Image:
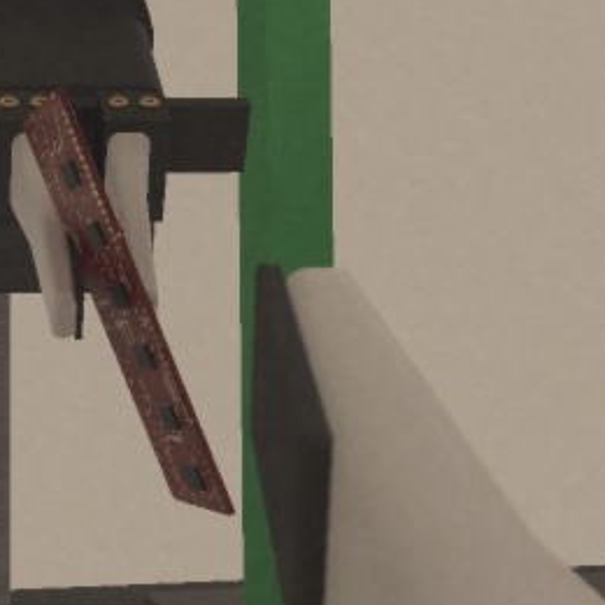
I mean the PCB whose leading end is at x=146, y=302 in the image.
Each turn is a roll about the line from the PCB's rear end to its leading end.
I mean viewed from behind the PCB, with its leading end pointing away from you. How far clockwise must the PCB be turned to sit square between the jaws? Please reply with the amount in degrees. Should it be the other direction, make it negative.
-21.5
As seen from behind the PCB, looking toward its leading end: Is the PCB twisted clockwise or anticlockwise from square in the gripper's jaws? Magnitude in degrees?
21.5 degrees clockwise
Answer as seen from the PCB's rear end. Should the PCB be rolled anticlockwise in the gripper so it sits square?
yes
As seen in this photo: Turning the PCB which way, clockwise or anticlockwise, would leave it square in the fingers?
clockwise
